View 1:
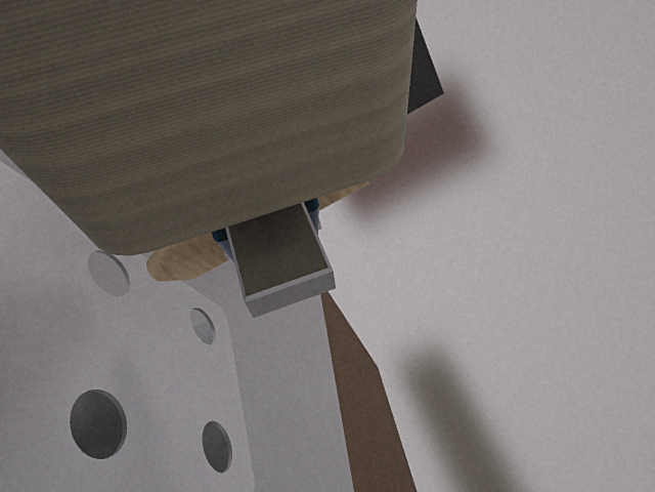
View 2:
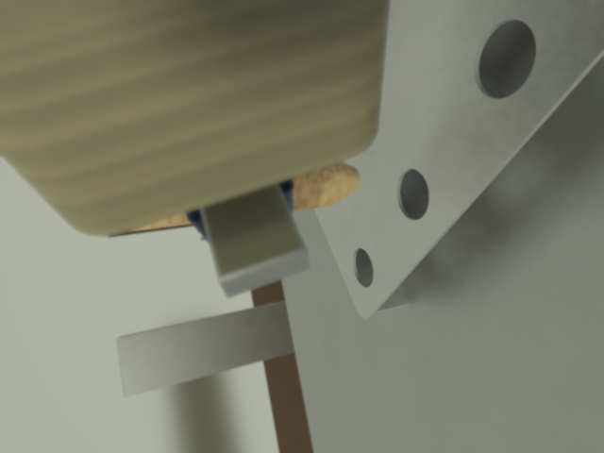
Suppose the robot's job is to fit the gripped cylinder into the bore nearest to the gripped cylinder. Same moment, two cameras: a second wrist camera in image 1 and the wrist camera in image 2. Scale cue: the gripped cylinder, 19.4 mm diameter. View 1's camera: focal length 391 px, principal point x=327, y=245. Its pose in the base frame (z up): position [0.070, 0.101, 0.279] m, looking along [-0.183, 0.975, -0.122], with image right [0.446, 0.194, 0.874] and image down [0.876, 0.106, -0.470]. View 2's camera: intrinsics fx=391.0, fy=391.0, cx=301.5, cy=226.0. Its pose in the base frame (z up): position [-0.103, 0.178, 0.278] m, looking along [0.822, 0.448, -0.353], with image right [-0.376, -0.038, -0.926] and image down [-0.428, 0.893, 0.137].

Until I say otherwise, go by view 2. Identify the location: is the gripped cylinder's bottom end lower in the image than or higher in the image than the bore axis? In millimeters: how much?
8.9 mm higher

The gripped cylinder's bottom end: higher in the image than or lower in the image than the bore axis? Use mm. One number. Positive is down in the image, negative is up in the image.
-8.9

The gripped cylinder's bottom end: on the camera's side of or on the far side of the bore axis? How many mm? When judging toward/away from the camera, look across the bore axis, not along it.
7.1 mm to the far side
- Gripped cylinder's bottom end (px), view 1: x=155, y=270
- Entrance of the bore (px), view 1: x=110, y=273
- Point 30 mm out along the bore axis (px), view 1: x=173, y=236
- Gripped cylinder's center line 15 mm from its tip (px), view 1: x=189, y=251
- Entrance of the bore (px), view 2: x=411, y=194
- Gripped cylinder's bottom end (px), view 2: x=354, y=178
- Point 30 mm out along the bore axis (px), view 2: x=345, y=203
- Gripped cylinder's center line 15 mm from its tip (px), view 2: x=319, y=182
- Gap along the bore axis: 21.3 mm
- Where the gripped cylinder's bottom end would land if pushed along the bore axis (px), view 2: x=399, y=174
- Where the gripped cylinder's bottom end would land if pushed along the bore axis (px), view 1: x=109, y=296

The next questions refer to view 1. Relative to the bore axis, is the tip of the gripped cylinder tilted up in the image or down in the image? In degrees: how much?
0.3 degrees up

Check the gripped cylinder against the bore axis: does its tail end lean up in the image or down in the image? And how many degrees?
0.3 degrees down

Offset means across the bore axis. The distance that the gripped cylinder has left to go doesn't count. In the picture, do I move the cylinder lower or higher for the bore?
Move it higher in the picture.

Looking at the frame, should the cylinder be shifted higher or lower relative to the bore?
Higher
